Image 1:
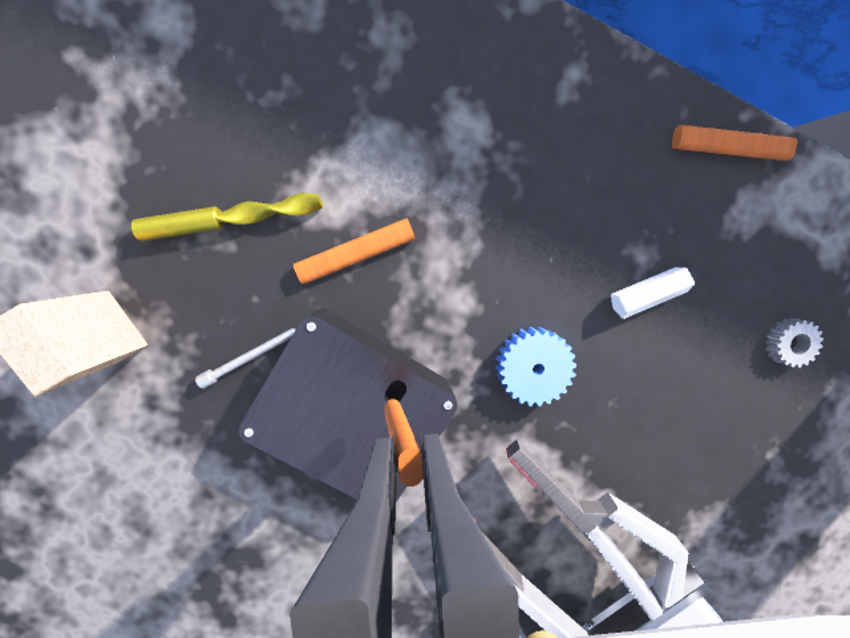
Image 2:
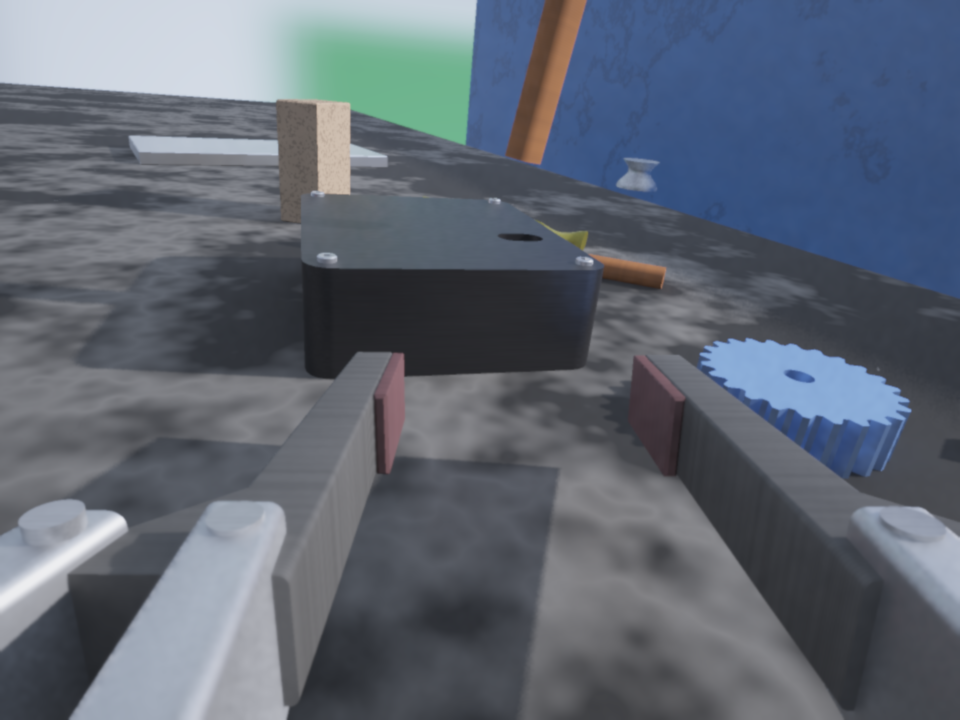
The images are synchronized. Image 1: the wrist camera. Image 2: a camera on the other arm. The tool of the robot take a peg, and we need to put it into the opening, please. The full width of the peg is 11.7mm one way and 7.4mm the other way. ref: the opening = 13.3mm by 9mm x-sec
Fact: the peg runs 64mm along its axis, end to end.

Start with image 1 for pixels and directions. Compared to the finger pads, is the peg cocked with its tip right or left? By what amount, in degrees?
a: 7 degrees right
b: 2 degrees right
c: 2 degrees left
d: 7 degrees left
d

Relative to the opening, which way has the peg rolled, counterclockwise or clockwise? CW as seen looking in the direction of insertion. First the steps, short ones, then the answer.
Across its tip, its midline runs from [384, 413] to [401, 411]
Matched to the opening, that would run from [385, 408] to [399, 416]
So it's rolled about 35° counterclockwise
So: Counterclockwise

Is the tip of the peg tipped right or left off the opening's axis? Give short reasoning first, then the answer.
Tip at [392, 412]
50 mm back along its center line: [405, 451]
If it were straight, that would be at [391, 470]
The difference has a component of 14.3 px right
At about 3.01 px/mm, that's 14.3 / 3.01 = 4.8 mm
Its back end leans asin(4.8 / 50) = 6° that way, so its tip points left
So: Left

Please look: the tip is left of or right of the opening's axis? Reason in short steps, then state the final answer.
Tip at [392, 412], opening at [395, 392]
Gap along the axis ≈ 21.1 mm
Pushed straight in, it lands at [393, 395]
Its miss has a component of 1.9 px left
Scale that way ≈ 2.0 px/mm
Offset = 1.9 / 2.0 = 1.0 mm
So: Left

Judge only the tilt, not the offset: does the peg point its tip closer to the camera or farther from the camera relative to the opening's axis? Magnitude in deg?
Farther, 8 degrees

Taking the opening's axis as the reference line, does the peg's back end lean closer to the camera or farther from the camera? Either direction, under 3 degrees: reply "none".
Closer

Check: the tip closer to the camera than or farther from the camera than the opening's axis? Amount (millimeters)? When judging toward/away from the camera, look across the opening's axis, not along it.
Farther, 1.6 mm
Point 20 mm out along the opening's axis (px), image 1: [395, 407]
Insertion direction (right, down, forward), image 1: [-0.06, -0.17, 0.98]
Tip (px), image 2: [522, 159]
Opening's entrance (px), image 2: [520, 237]
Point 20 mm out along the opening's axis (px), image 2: [528, 164]
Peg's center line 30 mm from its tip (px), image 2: [555, 38]
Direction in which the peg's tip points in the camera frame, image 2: [-0.24, 0.90, 0.37]
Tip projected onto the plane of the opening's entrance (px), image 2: [513, 237]

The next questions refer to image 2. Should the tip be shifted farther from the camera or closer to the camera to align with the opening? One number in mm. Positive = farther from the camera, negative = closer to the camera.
0.6
